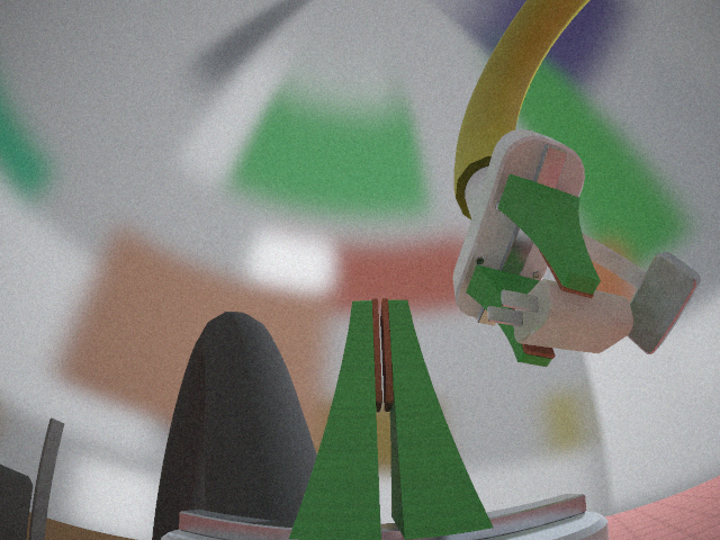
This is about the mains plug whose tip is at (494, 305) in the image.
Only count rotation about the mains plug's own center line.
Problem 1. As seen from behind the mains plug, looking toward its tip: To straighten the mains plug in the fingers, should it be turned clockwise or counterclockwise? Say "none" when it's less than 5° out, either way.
clockwise
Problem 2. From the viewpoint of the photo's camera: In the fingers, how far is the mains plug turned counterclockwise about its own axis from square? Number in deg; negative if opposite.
-24
